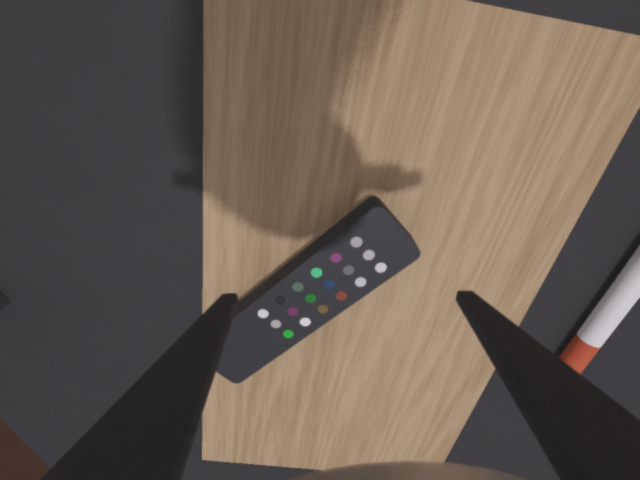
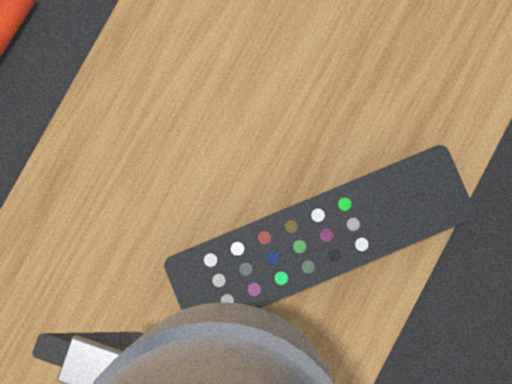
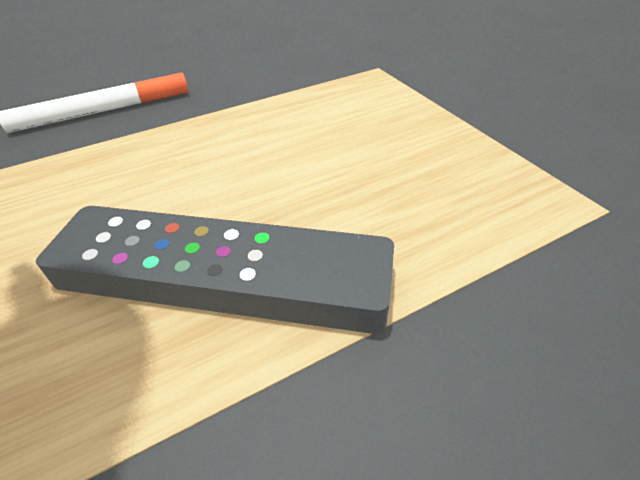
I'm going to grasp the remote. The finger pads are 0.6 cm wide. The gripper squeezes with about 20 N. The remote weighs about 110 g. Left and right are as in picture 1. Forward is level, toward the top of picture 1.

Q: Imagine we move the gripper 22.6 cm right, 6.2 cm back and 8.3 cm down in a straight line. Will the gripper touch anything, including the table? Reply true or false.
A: false
